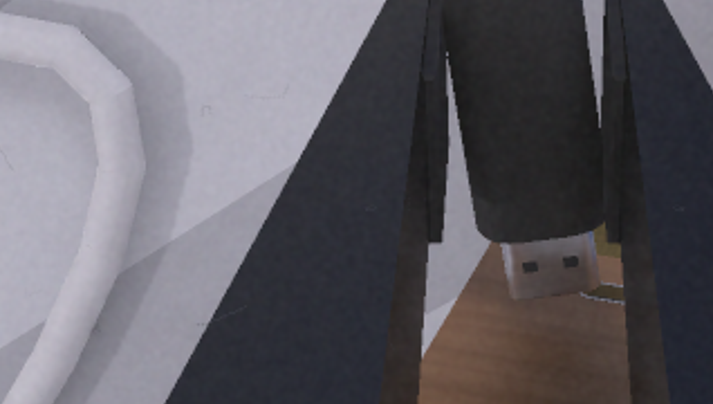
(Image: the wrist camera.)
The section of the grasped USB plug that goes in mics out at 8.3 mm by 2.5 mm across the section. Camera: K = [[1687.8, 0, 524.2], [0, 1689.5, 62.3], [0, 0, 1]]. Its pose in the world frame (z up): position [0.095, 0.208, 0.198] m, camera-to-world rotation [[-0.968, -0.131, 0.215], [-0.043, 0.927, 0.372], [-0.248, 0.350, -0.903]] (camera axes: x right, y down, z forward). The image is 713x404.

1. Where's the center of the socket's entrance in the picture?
(625, 295)
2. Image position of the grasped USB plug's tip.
(555, 291)
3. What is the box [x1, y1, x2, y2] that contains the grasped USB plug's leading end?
[510, 280, 600, 301]
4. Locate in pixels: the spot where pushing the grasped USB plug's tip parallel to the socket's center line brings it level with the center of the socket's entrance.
(553, 317)
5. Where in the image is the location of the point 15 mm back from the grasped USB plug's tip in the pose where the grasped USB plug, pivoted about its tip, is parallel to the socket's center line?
(564, 140)
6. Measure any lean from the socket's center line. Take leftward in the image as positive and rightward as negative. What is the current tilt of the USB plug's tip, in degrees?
-11°
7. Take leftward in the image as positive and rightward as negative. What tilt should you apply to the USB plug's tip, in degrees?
11°
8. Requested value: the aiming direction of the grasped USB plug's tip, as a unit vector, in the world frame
[-0.19, 0.98, -0.01]
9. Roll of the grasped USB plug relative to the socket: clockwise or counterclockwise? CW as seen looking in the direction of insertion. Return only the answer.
Counterclockwise
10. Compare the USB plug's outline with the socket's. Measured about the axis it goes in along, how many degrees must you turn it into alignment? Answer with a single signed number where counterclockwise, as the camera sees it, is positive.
-15 degrees
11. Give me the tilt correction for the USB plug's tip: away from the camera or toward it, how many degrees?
Away from the camera, 2°
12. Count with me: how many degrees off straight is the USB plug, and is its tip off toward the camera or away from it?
2 degrees, toward the camera.
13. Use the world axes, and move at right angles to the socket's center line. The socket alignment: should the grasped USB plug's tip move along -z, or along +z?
-z
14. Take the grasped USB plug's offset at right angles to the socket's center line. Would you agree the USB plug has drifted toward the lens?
Yes
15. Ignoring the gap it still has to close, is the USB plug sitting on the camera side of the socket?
Yes
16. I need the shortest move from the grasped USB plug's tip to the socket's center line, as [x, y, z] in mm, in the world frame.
[-5.4, 0.0, -6.1]
